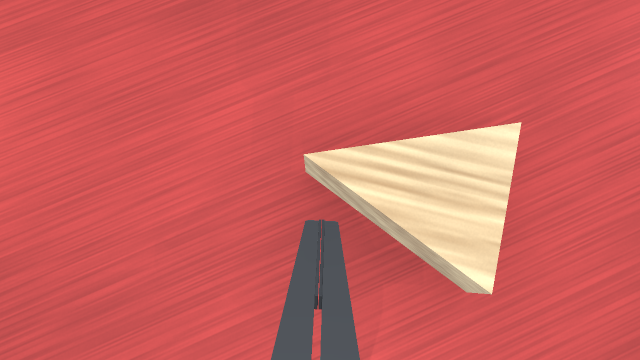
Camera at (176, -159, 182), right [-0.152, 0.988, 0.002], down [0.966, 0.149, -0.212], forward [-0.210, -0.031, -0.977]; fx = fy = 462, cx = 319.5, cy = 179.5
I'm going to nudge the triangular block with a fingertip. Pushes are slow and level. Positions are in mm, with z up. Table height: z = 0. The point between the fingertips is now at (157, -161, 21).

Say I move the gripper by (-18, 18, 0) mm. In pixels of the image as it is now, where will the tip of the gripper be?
(380, 182)

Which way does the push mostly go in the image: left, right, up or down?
right

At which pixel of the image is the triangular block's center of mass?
(429, 194)

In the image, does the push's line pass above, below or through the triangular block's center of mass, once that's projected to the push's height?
Above it

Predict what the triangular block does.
It slides, and turns clockwise by about 15° (seen from above).
